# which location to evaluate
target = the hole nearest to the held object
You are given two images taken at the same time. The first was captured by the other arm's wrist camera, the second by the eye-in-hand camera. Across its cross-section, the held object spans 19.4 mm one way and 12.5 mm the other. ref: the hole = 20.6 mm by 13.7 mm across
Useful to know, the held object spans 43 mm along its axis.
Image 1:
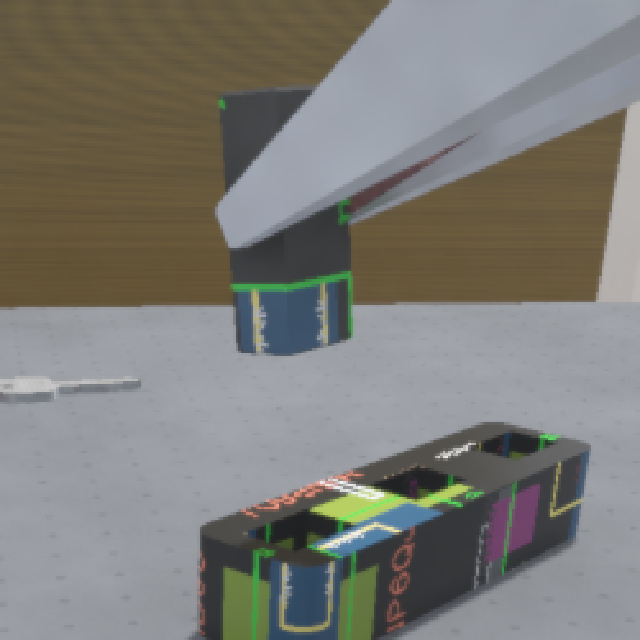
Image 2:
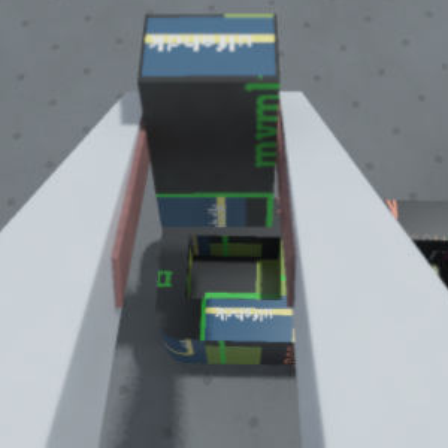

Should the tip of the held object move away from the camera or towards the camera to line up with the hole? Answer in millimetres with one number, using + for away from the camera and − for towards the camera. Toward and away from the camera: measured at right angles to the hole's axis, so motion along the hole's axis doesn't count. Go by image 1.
1

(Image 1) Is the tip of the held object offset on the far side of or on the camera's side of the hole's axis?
Camera's side

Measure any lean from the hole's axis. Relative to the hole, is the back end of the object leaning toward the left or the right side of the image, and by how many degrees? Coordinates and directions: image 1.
Toward the left side, 5.7 degrees

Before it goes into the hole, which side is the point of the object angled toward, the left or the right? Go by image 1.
It's angled toward the right.

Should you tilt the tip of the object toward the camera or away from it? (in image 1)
away

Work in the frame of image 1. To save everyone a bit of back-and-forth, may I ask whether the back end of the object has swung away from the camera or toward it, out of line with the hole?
Away

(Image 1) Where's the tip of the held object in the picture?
[295, 346]

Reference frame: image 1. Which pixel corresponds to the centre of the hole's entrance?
[301, 529]

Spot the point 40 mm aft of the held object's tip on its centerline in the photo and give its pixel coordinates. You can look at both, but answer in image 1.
[283, 105]

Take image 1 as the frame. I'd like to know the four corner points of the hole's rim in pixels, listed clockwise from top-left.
[242, 533], [306, 509], [358, 525], [295, 551]

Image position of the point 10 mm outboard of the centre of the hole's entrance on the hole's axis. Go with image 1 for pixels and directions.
[303, 481]

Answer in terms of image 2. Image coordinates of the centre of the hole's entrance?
[234, 266]

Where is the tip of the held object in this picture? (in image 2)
[217, 196]

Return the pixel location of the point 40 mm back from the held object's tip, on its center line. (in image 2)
[210, 56]

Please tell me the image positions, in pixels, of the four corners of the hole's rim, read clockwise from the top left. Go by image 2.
[189, 234], [281, 236], [281, 300], [185, 298]

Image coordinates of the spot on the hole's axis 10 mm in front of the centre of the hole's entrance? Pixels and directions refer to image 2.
[233, 251]

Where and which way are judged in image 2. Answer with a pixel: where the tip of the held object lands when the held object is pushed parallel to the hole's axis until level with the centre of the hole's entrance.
[221, 260]

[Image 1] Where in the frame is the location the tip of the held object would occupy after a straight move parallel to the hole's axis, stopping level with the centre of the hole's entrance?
[287, 531]
